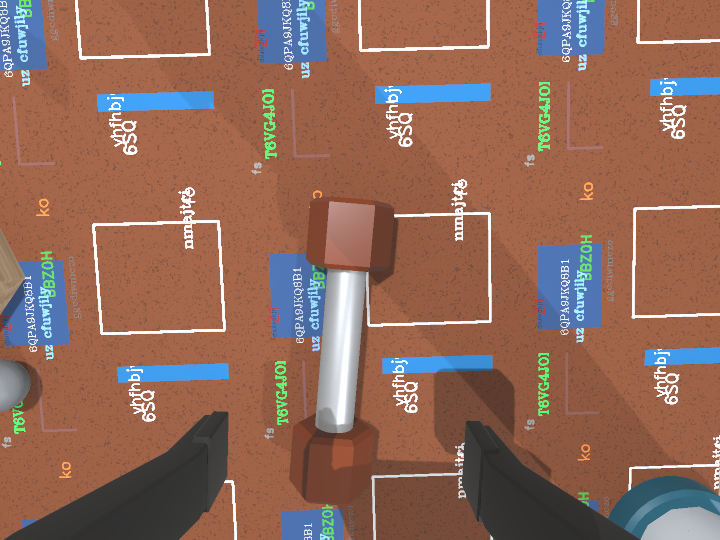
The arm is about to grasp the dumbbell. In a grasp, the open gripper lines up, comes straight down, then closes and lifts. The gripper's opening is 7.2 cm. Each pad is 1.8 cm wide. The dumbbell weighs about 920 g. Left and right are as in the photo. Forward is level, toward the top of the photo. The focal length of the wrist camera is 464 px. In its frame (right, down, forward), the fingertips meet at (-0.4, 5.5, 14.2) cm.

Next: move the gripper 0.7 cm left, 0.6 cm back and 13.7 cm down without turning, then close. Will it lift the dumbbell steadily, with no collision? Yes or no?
No

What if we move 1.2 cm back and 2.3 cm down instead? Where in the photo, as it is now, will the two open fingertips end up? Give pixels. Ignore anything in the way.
(246, 448) and (448, 455)

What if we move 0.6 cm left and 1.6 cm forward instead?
(206, 393) and (443, 402)

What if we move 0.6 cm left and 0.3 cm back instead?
(207, 453) and (442, 462)
